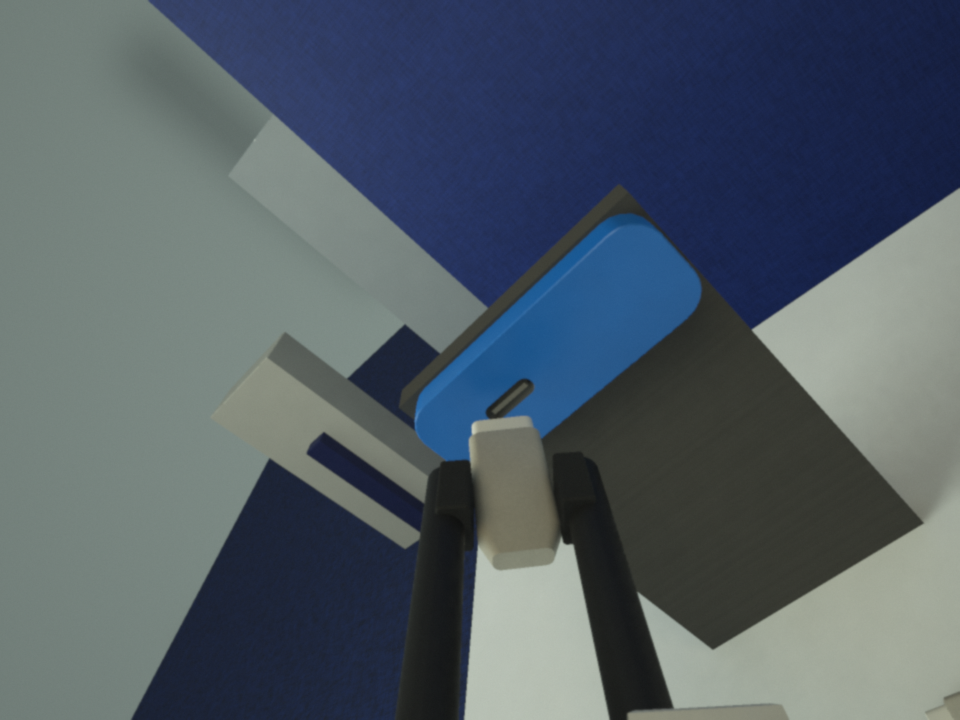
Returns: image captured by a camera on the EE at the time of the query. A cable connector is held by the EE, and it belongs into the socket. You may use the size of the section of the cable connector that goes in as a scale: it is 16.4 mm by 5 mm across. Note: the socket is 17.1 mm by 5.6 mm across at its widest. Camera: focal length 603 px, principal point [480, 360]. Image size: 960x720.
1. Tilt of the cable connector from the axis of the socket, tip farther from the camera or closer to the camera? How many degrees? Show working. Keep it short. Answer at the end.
Tip at [501, 424]
30 mm back along its center line: [515, 510]
If it were straight, that would be at [509, 498]
The difference has a component of 13.8 px farther from the camera
At about 3.4 px/mm, that's 13.8 / 3.4 = 4.1 mm
Its rear end leans asin(4.1 / 30) = 8° that way, so its tip points closer to the camera
=> 8° closer

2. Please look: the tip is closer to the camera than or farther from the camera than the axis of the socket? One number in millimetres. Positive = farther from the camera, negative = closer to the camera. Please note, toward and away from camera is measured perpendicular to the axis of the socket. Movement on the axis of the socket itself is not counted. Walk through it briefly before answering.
Tip at [501, 424], socket at [509, 400]
Gap along the axis ≈ 10.9 mm
Pushed straight in, it lands at [499, 403]
Its miss has a component of 2.4 px farther from the camera
Scale that way ≈ 2.98 px/mm
Offset = 2.4 / 2.98 = 0.8 mm
=> 0.8

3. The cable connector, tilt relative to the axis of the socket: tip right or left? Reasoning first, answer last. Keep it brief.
Tip at [501, 424]
30 mm back along its center line: [515, 510]
If it were straight, that would be at [509, 498]
The difference has a component of 4.7 px right
At about 4.38 px/mm, that's 4.7 / 4.38 = 1.1 mm
Its rear end leans asin(1.1 / 30) = 2° that way, so its tip points left
=> Left

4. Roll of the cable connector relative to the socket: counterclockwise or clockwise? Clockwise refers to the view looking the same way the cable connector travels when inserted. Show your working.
Across its tip, its midline runs from [471, 427] to [531, 421]
Matched to the socket, that would run from [480, 441] to [523, 406]
So it's rolled about 41° clockwise
=> Clockwise

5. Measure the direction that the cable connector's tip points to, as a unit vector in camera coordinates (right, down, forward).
[-0.08, -0.57, 0.82]
